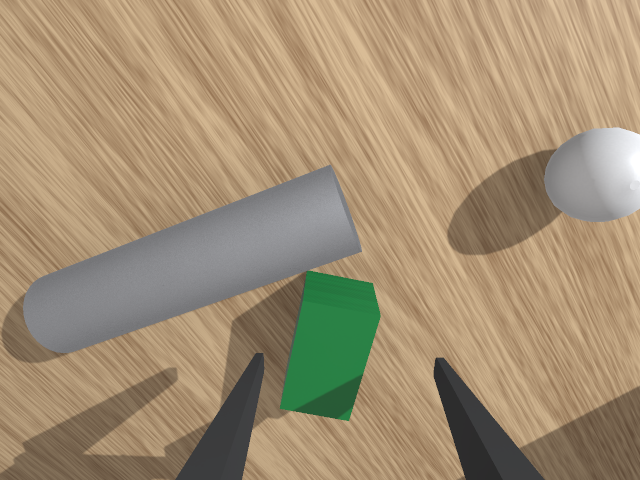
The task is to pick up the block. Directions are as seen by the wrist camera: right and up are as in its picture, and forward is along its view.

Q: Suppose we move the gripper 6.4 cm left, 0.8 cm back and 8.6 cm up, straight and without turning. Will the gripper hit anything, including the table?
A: Yes
